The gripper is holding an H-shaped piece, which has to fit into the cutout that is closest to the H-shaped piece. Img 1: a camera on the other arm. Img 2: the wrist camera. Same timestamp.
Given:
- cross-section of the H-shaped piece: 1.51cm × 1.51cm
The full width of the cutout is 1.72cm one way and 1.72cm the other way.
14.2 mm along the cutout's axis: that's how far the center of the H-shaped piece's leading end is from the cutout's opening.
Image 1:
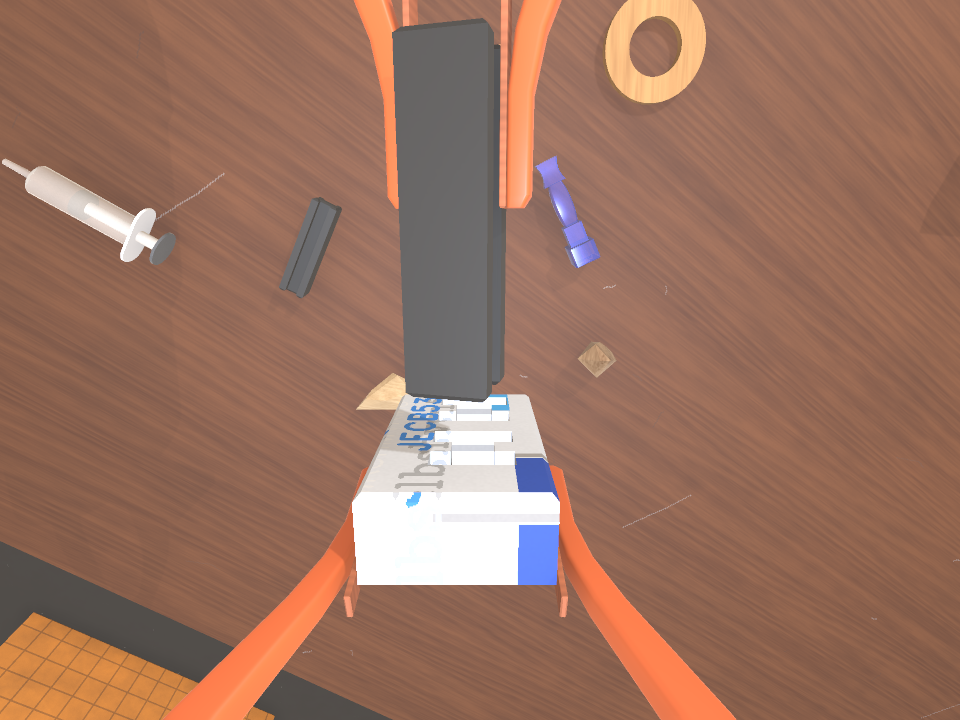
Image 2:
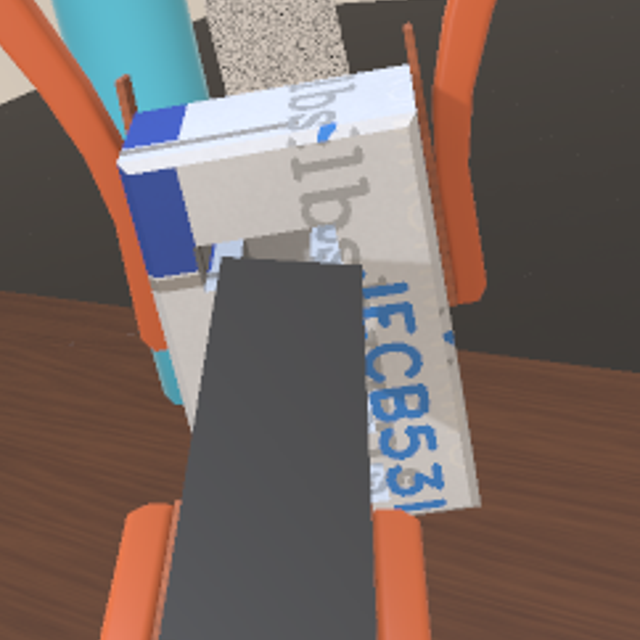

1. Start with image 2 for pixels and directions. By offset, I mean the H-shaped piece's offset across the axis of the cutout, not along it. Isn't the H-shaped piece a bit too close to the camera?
Yes
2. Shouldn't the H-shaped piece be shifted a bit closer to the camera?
No
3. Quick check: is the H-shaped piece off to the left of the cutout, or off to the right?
It's off to the right.
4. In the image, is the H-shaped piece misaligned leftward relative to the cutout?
No
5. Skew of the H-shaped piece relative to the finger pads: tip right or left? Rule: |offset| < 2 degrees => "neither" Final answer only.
neither
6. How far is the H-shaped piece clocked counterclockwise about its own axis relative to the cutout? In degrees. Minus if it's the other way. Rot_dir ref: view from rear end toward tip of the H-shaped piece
-14
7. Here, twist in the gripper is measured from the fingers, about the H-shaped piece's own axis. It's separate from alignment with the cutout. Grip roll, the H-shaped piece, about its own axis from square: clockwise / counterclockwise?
clockwise
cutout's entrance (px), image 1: (472, 446)
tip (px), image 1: (457, 389)
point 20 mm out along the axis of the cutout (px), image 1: (472, 353)
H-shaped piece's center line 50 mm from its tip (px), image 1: (454, 105)
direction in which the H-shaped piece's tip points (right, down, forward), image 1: [0.00, 0.97, 0.24]
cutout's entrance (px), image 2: (277, 298)
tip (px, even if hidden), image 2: (288, 316)
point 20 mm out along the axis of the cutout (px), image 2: (270, 387)
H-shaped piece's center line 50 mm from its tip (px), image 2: (268, 638)
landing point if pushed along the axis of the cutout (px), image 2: (291, 258)
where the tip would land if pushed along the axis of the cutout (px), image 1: (458, 457)
